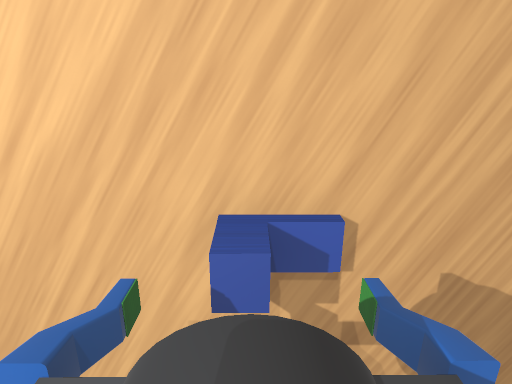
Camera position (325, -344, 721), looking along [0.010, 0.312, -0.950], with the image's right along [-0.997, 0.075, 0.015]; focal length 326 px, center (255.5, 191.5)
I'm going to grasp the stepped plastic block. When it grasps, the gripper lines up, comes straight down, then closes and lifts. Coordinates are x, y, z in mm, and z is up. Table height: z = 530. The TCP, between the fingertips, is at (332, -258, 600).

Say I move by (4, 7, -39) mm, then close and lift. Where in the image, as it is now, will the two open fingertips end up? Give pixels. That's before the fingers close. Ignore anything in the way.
(157, 262) and (331, 262)

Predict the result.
It's held firmly, and lifts cleanly.
